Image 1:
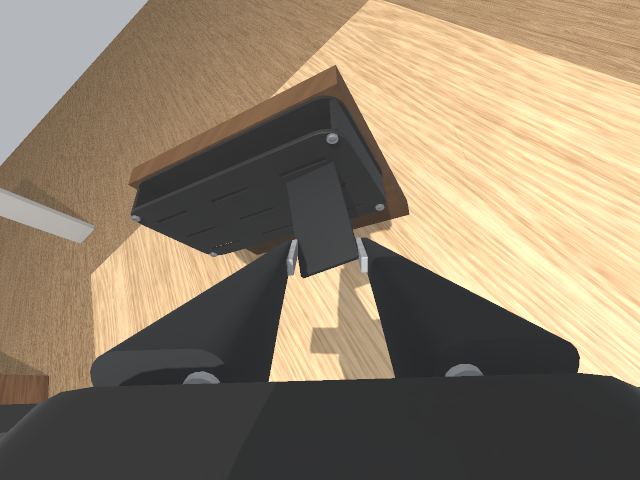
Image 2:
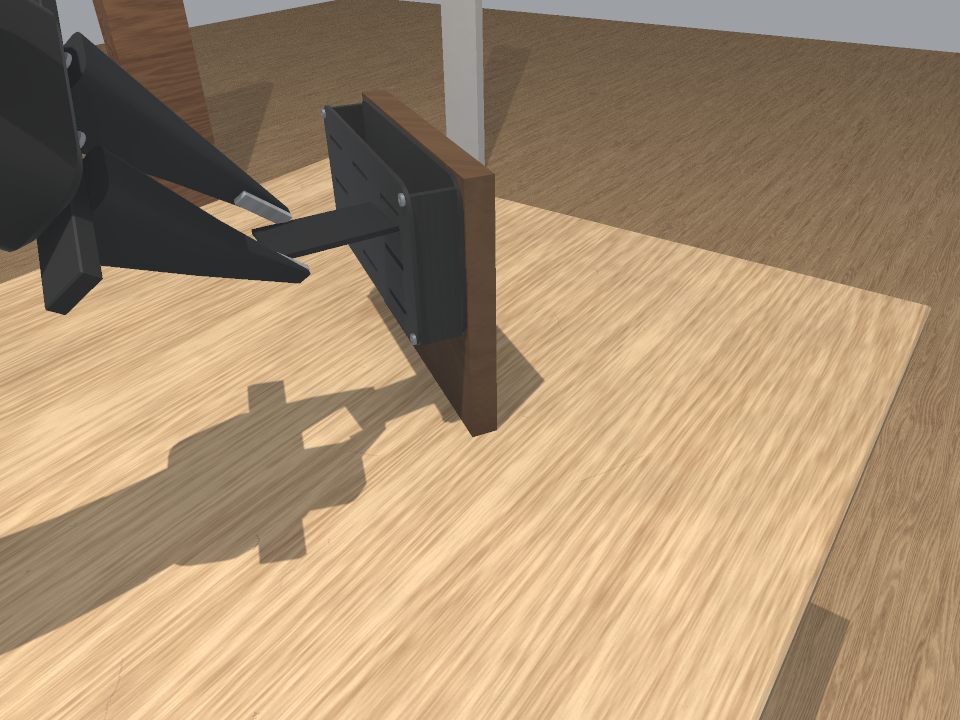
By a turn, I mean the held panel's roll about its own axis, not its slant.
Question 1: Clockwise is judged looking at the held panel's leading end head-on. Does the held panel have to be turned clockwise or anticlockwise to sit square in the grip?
anticlockwise

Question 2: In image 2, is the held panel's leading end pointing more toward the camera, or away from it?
away

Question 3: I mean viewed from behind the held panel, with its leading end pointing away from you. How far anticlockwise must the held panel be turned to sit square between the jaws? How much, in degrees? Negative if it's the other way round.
-22

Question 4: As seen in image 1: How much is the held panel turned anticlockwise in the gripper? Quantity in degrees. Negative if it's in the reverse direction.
22

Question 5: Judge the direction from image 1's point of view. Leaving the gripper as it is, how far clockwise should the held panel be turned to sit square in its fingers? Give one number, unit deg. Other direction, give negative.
22
